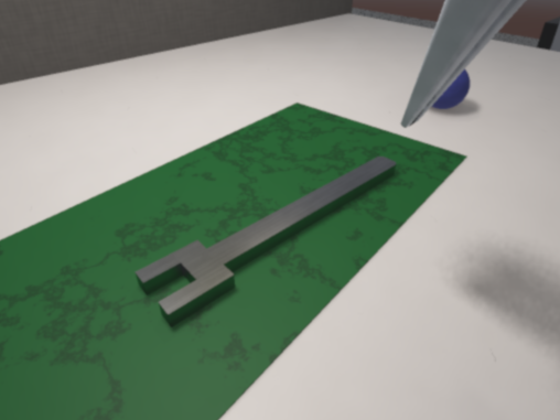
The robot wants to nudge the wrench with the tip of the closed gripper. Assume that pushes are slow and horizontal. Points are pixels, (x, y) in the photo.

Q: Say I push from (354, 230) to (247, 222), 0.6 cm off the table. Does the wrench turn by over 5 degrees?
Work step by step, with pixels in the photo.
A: In the photo, it goes mostly left.
The center of mass is at (285, 223).
The push's line passes through the center of mass.
Pushing left, through the center of mass, slides it with almost no turn.
Answer: No
